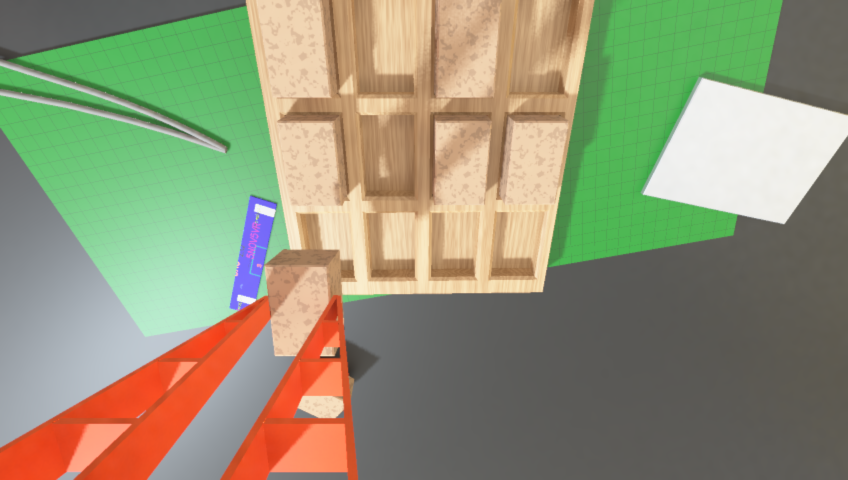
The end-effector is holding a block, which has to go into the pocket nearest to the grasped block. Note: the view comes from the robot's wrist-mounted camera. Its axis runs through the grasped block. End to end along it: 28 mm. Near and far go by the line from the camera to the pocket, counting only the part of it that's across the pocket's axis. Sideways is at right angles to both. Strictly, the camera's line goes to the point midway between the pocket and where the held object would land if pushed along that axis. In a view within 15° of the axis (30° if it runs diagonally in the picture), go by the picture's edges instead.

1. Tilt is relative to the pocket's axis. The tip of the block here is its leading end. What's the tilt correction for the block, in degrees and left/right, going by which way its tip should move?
6.5° left
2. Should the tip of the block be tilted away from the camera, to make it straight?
No
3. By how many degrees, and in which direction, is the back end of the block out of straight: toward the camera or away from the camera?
10.7°, toward the camera
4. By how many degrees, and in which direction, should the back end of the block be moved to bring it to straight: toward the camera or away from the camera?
10.7°, away from the camera
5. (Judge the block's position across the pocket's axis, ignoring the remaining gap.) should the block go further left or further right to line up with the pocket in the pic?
further left
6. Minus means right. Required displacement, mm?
2 mm
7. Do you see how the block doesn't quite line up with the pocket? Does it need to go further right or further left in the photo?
It needs to go further left.
